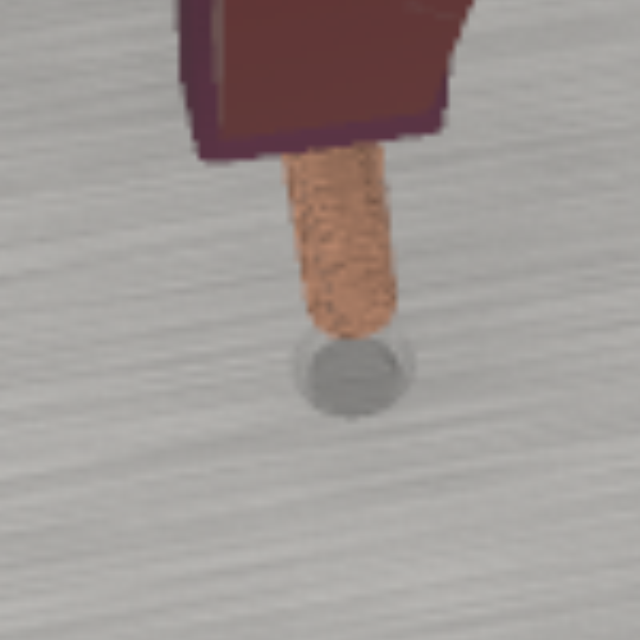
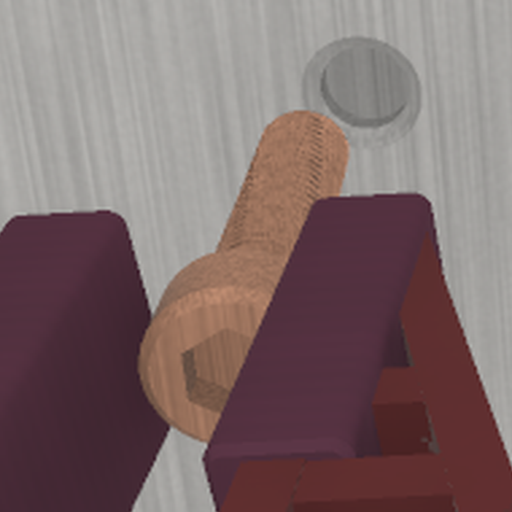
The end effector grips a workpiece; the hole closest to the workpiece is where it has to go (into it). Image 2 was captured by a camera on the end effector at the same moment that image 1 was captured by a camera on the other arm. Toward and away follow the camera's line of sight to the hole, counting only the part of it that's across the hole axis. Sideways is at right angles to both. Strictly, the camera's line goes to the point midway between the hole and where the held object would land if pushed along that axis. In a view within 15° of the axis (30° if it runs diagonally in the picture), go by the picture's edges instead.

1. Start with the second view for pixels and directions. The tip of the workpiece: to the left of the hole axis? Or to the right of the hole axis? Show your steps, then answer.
Leading end at x=304, y=150, hole at x=361, y=93
Gap along the axis ≈ 13.2 mm
Pushed straight in, it lands at x=331, y=98
Its miss has a component of 25.2 px left
Scale that way ≈ 10.71 px/mm
Offset = 25.2 / 10.71 = 2.4 mm
So: Left
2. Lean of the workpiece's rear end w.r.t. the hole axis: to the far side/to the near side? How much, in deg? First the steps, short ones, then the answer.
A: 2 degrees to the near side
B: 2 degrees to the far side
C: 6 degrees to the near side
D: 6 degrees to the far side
If it were straight, the workpiece would be seen about 25° from end-on
It's seen about 23° from end-on
Its rear end leans 25 - 23 = 2° to the near side, so its leading end points to the far side
So: A
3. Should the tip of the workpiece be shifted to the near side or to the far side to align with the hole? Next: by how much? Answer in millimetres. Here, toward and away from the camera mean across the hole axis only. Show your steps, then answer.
The second view: leading end at x=304, y=150, hole at x=361, y=93
The first view: leading end at x=352, y=305, hole at x=353, y=364
Let g be the gap along the axis, d the offset away from the second view's camera, and s the offset to the right in the second view
s ≈ -2.3 mm
In the second view it looks 6.7 mm out along the axis: 0.38 g + 0.92 d + 0.02 s = 6.7
In the first view it looks 5.0 mm out along the axis: 0.56 g - 0.37 d + 0.74 s = 5.0
Solving: g = 13.2 mm, d = 1.9 mm
So: Near side, 1.9 mm
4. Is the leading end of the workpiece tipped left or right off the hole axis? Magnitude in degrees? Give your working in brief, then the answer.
Leading end at x=304, y=150
30 mm back along its center line: x=255, y=302
If it were straight, that would be at x=224, y=305
The difference has a component of 26.9 px right
At about 14.17 px/mm, that's 26.9 / 14.17 = 1.9 mm
Its rear end leans asin(1.9 / 30) = 4° that way, so its leading end points left
So: Left, 4 degrees
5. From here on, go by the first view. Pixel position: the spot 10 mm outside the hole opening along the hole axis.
x=345, y=300
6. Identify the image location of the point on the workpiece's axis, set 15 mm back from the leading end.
x=336, y=183
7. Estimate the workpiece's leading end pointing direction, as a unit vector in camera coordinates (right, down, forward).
[0.02, 0.49, 0.87]
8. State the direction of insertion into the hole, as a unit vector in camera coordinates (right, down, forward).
[0.00, 0.42, 0.91]
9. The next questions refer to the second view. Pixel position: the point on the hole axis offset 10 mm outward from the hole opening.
x=343, y=132
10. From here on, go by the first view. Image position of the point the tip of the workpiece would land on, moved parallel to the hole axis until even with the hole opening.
x=362, y=390
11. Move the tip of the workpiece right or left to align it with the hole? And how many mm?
Left, 0.5 mm
